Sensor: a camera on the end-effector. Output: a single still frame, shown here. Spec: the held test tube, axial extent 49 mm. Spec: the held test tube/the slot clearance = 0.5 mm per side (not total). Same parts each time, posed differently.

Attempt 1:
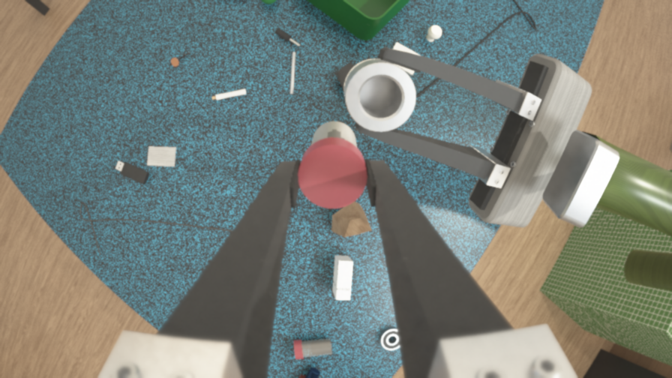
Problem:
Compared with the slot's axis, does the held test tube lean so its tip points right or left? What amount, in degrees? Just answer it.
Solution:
1° right

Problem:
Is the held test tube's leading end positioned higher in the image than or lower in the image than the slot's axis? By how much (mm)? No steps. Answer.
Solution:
20.8 mm lower

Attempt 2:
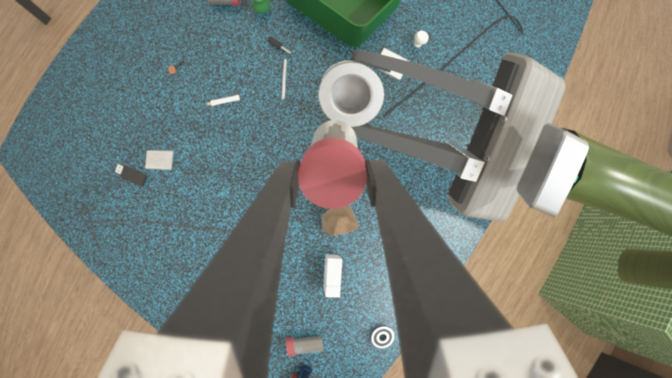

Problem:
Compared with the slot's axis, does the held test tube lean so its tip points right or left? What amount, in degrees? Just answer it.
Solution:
2° right

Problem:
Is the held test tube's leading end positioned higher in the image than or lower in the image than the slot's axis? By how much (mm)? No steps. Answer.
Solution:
18.8 mm lower

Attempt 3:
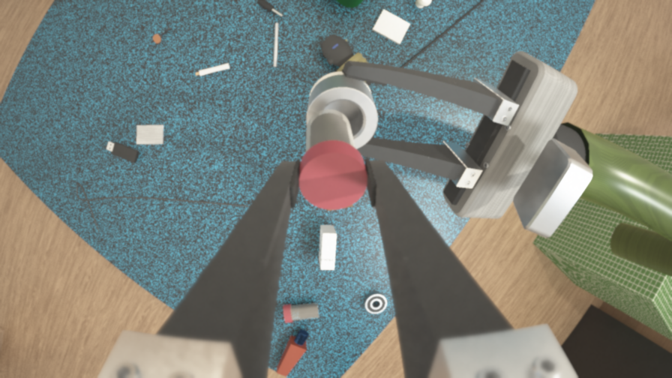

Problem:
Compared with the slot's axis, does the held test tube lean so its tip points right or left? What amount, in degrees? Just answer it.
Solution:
2° left

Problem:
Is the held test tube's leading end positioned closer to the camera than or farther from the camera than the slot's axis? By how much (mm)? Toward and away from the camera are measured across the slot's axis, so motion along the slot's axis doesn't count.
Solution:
0.5 mm closer

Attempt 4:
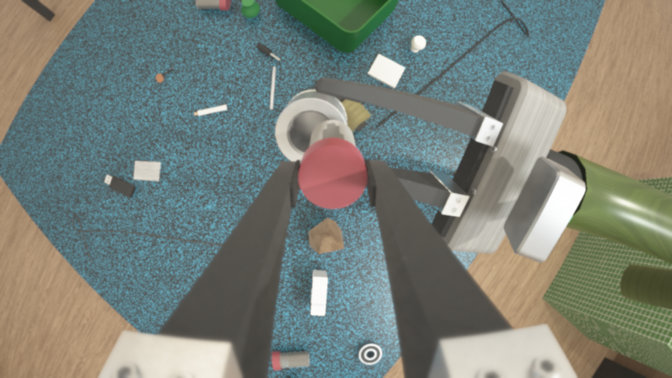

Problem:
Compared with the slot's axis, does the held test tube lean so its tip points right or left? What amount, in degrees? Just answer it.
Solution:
2° left

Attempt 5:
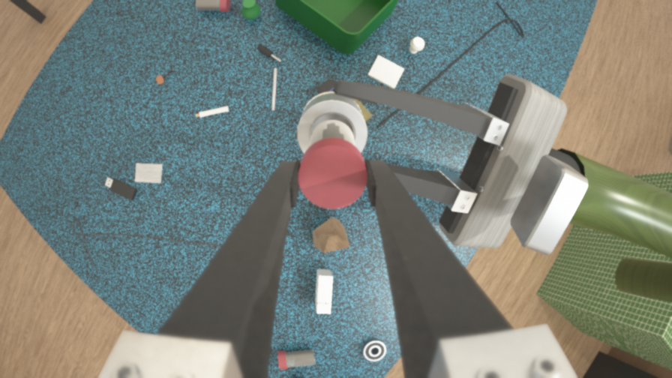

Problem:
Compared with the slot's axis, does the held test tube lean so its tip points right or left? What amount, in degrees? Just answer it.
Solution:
0°

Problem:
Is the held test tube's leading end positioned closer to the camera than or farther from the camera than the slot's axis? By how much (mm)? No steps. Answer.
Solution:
0.0 mm

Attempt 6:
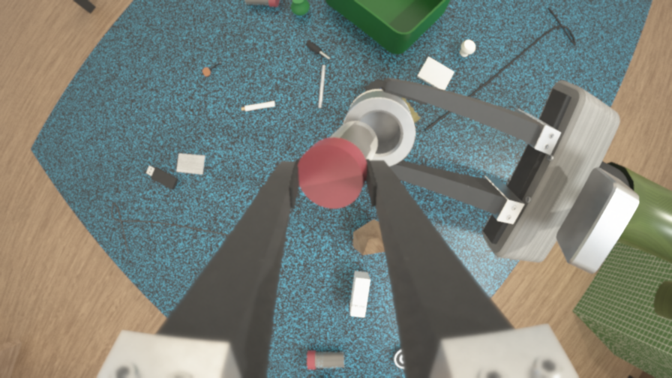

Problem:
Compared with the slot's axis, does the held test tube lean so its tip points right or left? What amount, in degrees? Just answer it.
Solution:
9° right

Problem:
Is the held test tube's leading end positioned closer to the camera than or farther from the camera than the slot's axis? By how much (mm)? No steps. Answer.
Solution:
4.5 mm farther

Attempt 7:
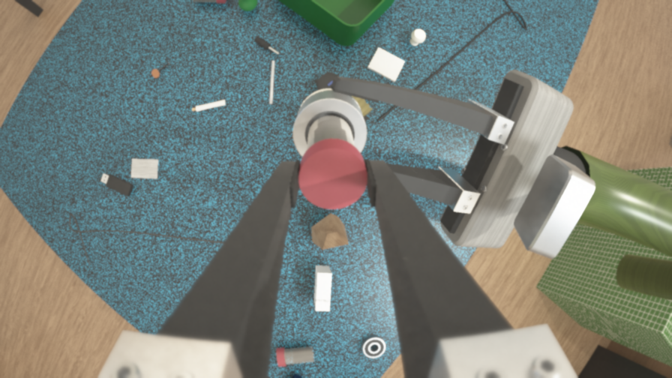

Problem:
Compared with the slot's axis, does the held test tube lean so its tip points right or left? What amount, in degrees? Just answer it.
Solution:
2° left

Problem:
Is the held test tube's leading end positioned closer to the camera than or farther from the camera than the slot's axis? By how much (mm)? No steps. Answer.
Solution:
0.2 mm farther

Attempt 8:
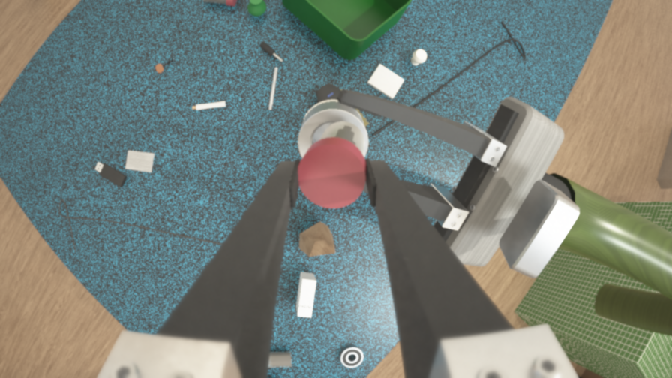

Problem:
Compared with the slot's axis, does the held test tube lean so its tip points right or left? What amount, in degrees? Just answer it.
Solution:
7° right

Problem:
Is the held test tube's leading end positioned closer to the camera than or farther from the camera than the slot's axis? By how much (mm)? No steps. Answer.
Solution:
3.2 mm closer
